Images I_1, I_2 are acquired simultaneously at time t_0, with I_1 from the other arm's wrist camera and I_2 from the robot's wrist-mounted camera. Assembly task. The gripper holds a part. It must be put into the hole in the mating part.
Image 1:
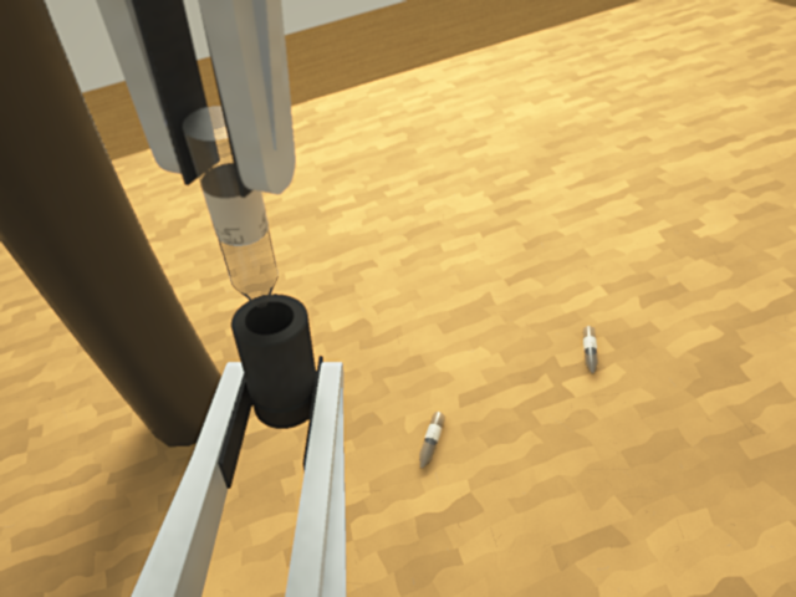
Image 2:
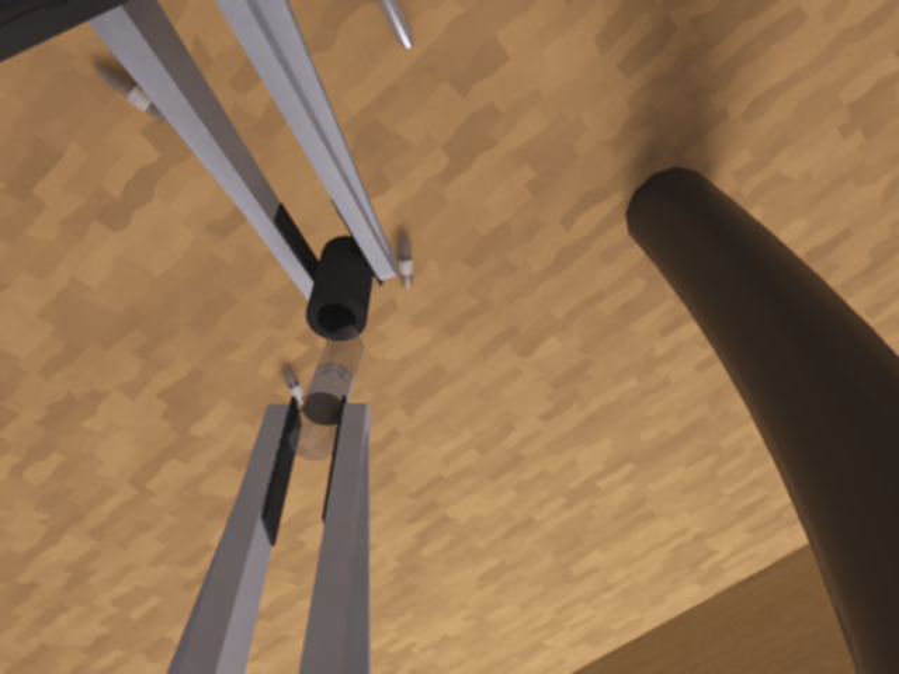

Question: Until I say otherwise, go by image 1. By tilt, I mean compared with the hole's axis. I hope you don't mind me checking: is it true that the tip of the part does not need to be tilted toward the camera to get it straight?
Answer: No
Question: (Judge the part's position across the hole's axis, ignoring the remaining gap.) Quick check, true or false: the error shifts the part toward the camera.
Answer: False
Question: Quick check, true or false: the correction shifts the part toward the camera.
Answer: True
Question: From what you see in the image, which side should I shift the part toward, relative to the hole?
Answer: The right
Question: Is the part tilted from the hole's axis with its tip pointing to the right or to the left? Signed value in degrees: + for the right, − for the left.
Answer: 1
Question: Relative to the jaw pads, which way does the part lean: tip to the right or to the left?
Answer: left
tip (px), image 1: [261, 303]
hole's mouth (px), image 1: [269, 317]
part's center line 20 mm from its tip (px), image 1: [244, 237]
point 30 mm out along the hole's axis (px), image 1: [244, 196]
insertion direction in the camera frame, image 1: [-0.01, 0.75, 0.67]
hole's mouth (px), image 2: [336, 319]
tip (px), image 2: [351, 328]
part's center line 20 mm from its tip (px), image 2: [336, 373]
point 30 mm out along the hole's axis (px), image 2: [319, 400]
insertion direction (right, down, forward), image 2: [-0.01, -0.65, 0.76]
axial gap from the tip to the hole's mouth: 0.3 mm
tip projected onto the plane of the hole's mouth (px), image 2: [351, 327]
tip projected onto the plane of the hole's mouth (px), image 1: [261, 304]
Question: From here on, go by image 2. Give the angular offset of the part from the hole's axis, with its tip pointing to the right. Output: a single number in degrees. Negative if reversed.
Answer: 5
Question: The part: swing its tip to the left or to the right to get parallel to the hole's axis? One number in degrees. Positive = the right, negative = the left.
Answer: -5
